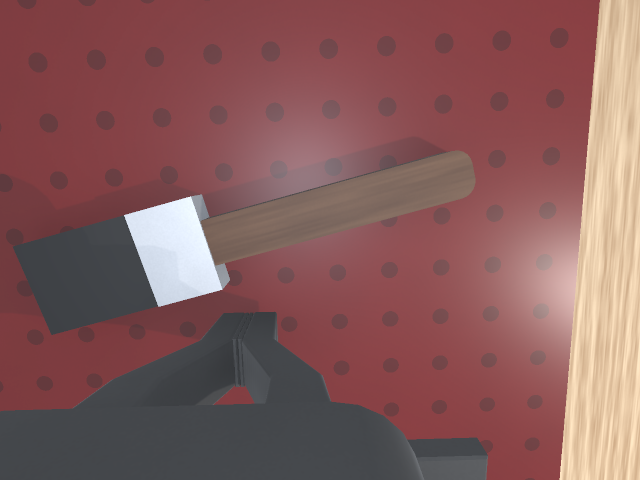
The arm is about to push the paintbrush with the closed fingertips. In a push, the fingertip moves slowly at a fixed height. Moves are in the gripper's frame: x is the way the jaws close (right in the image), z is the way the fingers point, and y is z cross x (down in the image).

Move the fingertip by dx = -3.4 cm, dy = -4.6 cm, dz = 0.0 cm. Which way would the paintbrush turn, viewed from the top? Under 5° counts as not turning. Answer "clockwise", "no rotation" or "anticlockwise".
clockwise

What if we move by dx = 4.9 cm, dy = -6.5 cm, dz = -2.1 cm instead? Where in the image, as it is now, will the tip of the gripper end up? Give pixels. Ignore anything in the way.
(378, 169)
